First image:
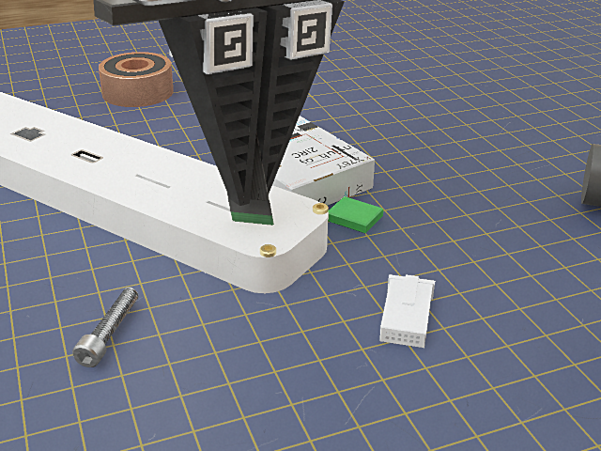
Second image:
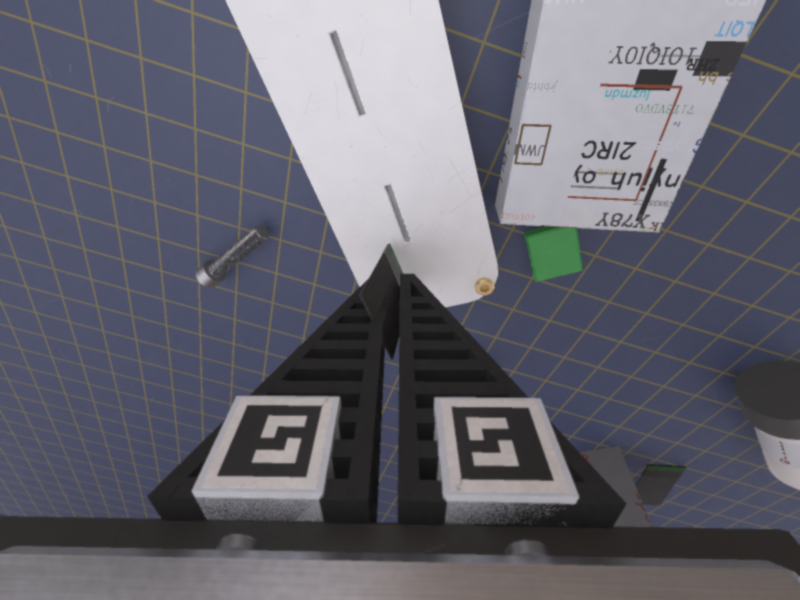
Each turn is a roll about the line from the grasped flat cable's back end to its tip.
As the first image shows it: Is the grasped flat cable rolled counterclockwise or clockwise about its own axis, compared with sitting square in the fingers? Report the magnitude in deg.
Counterclockwise, 23°
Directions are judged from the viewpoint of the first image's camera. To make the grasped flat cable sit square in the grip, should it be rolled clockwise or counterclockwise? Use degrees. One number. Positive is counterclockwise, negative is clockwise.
-23
